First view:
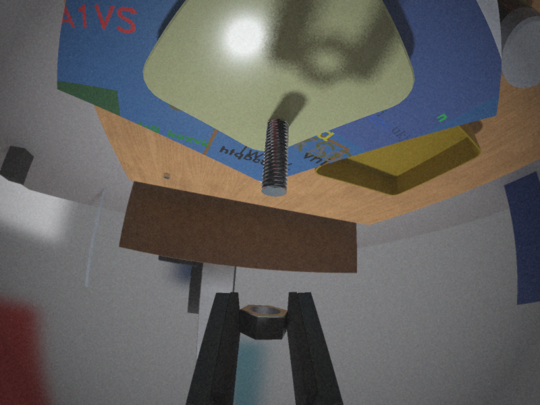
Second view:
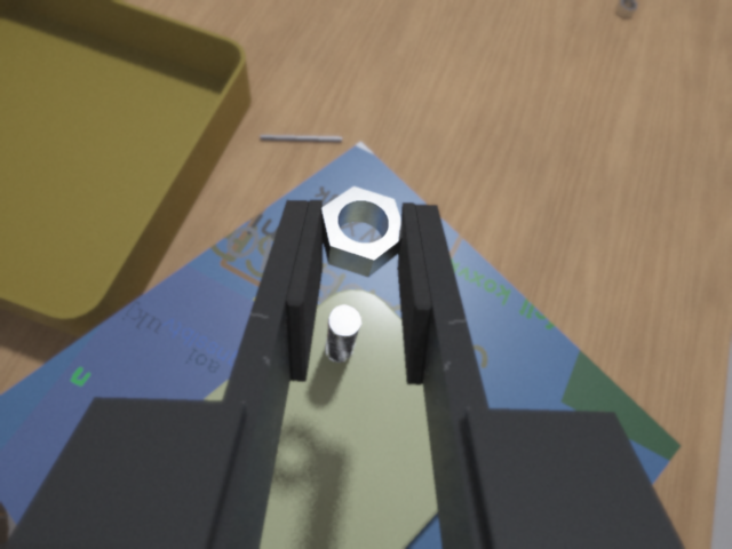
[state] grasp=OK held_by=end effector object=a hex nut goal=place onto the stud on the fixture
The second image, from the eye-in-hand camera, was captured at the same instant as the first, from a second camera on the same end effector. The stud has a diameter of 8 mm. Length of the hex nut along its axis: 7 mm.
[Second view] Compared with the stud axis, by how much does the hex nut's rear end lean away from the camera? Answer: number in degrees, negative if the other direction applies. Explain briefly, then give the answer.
If it were straight, the hex nut would be seen about 27° from end-on
It's seen about 32° from end-on
Its rear end leans 32 - 27 = 5° farther from the camera, so its leading end points closer to the camera
Final answer: 5

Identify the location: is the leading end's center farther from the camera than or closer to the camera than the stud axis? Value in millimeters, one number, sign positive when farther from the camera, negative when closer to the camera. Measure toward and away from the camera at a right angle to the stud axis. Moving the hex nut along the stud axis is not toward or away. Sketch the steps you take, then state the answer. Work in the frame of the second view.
The second view: leading end at (358, 242), stud at (344, 320)
The first view: leading end at (265, 310), stud at (273, 192)
Let g be the gap along the axis, d the offset away from the second view's camera, and s the offset to the right in the second view
s ≈ -0.4 mm
In the second view it looks 14.2 mm out along the axis: 0.32 g + 0.95 d = 14.2
In the first view it looks 33.4 mm out along the axis: 0.93 g + 0.37 d - 0.06 s = 33.4
Solving: g = 34.6 mm, d = 3.3 mm
Final answer: 3.3

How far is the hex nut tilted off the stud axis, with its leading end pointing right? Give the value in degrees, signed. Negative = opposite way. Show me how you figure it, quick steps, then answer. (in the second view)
Leading end at (358, 242)
10 mm back along its center line: (366, 210)
If it were straight, that would be at (364, 215)
The difference has a component of 1.2 px right
At about 6.12 px/mm, that's 1.2 / 6.12 = 0.2 mm
Its rear end leans asin(0.2 / 10) = 1° that way, so its leading end points left
Final answer: -1
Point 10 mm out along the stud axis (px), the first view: (271, 224)
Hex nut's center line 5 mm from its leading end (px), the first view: (263, 326)
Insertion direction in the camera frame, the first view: [0.07, -0.94, 0.33]
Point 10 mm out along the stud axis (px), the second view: (347, 306)
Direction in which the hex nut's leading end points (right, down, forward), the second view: [-0.14, 0.47, 0.87]
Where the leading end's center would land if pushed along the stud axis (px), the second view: (345, 307)
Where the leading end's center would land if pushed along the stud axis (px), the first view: (273, 196)
